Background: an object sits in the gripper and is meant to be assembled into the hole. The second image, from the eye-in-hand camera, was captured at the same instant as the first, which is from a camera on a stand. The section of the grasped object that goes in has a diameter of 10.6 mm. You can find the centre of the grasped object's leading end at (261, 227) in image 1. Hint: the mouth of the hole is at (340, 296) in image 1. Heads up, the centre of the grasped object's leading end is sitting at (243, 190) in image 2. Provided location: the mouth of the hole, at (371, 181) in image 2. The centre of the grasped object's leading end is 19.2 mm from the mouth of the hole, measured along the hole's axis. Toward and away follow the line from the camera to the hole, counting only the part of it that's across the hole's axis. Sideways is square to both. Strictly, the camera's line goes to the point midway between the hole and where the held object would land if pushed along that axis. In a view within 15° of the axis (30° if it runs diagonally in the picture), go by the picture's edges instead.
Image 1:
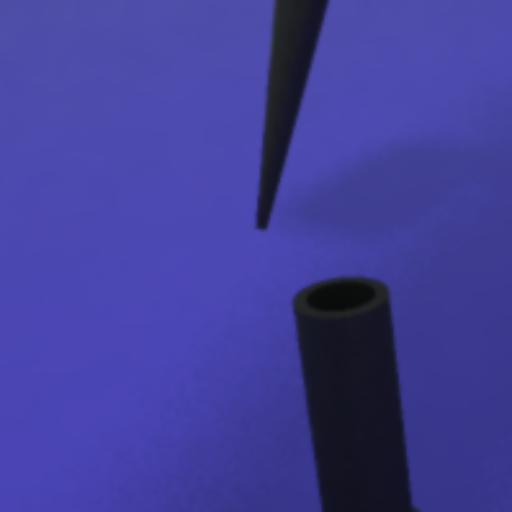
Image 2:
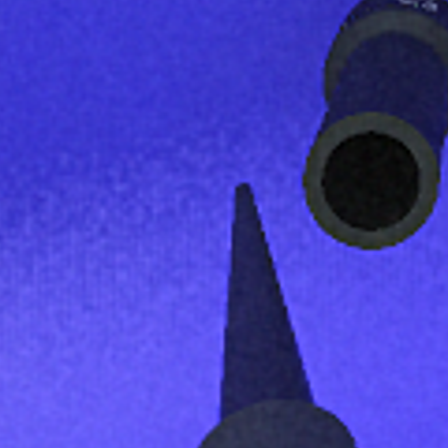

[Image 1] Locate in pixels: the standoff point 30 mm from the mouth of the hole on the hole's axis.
(322, 149)
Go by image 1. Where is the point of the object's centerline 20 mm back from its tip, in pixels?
(279, 122)
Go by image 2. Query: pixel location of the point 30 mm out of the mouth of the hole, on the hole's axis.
(351, 260)
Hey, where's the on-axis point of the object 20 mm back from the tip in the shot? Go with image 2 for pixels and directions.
(252, 282)
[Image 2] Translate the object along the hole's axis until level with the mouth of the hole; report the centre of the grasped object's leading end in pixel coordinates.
(266, 146)
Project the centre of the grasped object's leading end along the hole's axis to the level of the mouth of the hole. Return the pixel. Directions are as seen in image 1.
(275, 323)
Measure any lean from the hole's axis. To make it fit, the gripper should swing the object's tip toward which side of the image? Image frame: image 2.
Right
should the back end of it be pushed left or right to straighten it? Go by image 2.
left
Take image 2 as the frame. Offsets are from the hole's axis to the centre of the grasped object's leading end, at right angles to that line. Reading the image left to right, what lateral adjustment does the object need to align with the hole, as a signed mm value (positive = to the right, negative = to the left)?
+15.1 mm
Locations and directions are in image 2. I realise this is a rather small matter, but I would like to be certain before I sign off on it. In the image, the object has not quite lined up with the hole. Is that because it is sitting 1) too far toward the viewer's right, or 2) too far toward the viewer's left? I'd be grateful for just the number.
2
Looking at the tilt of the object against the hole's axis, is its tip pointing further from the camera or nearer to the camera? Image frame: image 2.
Nearer
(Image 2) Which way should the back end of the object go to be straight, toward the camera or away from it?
Toward the camera, by 7°.
